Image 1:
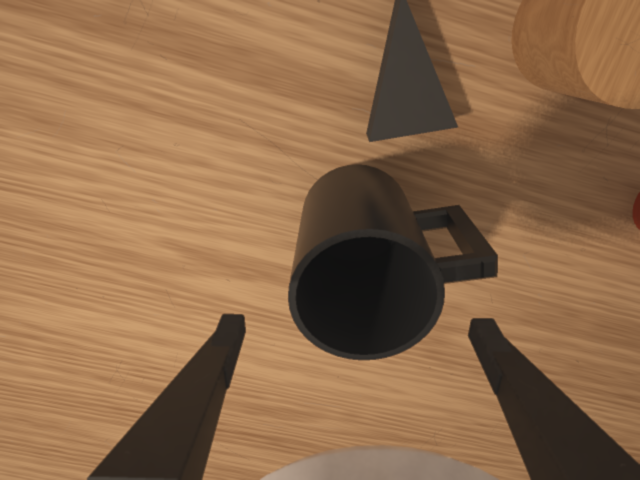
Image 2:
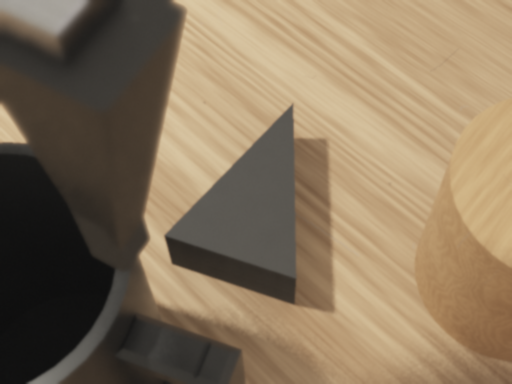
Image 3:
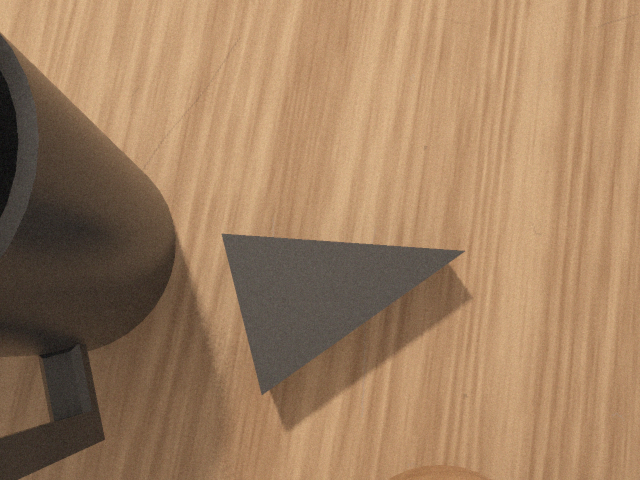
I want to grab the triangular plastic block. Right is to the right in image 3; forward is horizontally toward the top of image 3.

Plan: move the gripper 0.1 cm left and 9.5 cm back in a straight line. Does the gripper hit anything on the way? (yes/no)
no
